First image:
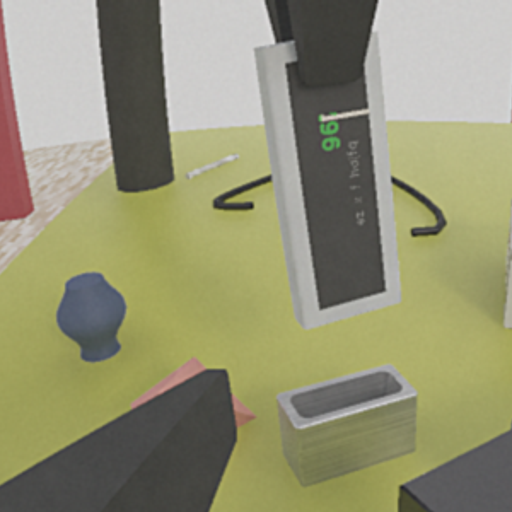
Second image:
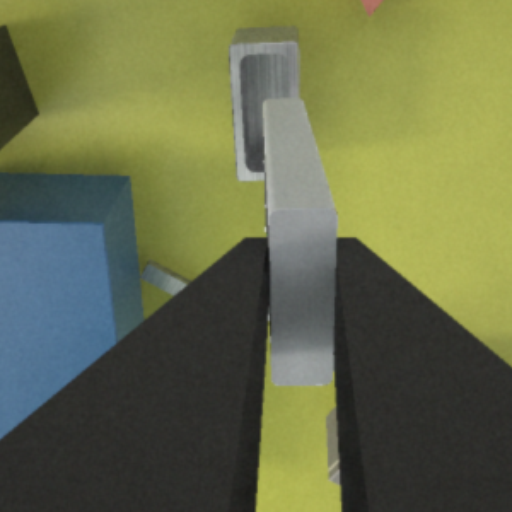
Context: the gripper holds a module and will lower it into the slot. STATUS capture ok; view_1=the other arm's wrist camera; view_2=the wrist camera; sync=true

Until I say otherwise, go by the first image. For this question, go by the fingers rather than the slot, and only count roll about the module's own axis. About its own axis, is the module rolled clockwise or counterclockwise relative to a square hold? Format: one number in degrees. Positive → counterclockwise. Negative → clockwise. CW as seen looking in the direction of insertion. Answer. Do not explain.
0

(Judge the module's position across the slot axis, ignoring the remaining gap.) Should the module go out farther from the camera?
No

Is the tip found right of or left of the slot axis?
Right

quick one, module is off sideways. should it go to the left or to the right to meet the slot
to the left

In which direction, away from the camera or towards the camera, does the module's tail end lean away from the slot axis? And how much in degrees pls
Away, 2 degrees

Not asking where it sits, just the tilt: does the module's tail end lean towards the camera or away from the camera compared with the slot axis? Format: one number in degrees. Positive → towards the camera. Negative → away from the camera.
-2

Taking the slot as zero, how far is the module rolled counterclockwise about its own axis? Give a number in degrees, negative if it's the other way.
-1

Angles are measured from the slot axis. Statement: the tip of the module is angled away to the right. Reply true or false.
true

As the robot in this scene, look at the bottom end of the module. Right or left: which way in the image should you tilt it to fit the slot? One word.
left
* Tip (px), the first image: [348, 309]
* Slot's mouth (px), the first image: [346, 393]
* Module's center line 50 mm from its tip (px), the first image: [329, 155]
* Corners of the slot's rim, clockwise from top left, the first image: [286, 396], [387, 369], [406, 390], [302, 420]
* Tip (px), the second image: [283, 159]
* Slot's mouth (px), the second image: [265, 115]
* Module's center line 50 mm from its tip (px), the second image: [292, 226]
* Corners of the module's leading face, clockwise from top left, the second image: [262, 98], [303, 97], [303, 215], [265, 216]
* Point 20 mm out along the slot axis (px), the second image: [262, 136]
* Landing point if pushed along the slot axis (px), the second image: [285, 128]
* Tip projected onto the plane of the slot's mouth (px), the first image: [350, 381]
